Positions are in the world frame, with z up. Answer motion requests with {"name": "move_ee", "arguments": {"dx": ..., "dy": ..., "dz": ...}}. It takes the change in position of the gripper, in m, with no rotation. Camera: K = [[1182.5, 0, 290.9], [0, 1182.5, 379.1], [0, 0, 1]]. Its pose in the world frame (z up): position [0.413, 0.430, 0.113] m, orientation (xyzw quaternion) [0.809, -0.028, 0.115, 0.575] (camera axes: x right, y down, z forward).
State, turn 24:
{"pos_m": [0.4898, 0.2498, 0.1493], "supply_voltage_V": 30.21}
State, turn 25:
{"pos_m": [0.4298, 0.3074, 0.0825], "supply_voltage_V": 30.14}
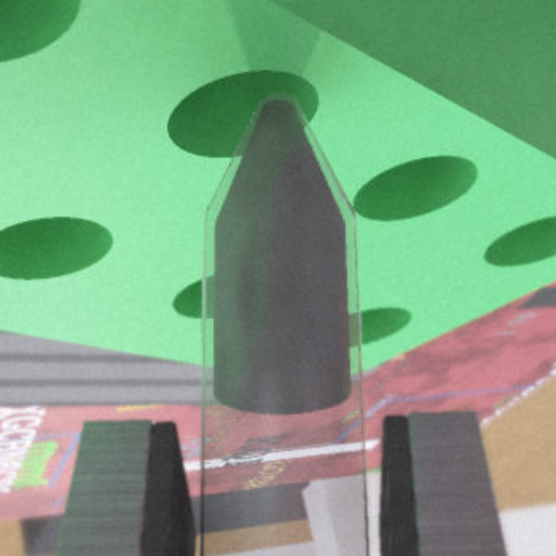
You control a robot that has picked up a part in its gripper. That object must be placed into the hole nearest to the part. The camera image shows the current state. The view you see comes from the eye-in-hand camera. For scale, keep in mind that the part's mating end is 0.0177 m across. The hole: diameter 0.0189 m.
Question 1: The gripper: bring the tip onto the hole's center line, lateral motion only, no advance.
{"name": "move_ee", "arguments": {"dx": -0.0040, "dy": -0.0030, "dz": 0.0000}}
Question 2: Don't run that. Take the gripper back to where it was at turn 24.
{"name": "move_ee", "arguments": {"dx": 0.0600, "dy": -0.0576, "dz": 0.0668}}
